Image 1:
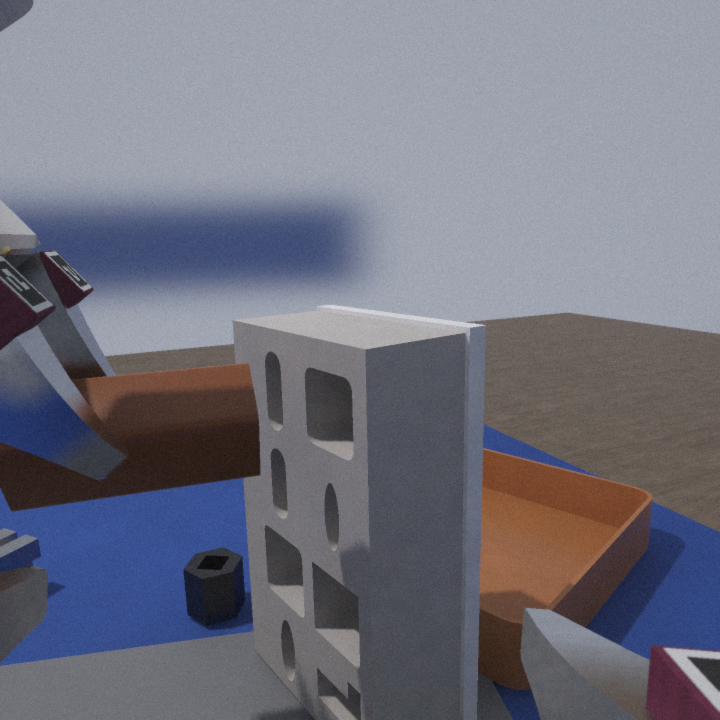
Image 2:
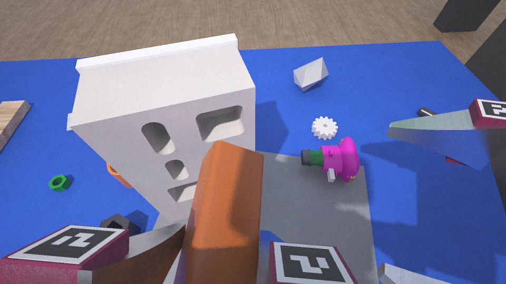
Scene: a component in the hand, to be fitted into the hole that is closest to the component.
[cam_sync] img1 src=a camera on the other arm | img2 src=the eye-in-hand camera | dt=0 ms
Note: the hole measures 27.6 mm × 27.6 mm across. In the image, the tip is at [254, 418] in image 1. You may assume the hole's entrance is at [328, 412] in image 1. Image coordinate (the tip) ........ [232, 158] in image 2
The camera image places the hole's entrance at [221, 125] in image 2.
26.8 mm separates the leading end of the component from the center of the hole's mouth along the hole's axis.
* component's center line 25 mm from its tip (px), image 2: [225, 206]
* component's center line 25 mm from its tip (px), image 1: [168, 429]
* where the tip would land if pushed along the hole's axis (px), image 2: [220, 121]
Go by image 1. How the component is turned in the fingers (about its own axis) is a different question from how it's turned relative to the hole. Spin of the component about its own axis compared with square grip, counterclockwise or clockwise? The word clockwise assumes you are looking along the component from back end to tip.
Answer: clockwise
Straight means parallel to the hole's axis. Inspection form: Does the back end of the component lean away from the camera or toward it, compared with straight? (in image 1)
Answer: The back end leans 21° away from the camera.
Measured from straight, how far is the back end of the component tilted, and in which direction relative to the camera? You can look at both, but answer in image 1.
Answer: 21°, away from the camera
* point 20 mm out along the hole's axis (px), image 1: [275, 425]
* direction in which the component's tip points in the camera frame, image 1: [0.96, -0.10, 0.26]
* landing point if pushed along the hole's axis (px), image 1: [327, 402]
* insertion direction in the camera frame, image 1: [0.79, -0.14, 0.59]
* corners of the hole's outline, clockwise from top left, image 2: [194, 114], [243, 103], [244, 133], [203, 143]
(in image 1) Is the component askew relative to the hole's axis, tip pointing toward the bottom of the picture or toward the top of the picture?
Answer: down
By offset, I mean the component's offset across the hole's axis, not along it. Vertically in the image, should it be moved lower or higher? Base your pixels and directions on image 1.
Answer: Lower
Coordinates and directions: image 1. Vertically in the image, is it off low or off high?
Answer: High
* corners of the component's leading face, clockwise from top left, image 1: [247, 357], [259, 417], [260, 480], [250, 419]
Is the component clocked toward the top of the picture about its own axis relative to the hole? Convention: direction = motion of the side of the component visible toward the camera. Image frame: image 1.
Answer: no
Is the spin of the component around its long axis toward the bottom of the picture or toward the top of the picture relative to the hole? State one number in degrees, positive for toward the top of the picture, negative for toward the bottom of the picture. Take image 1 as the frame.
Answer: -27
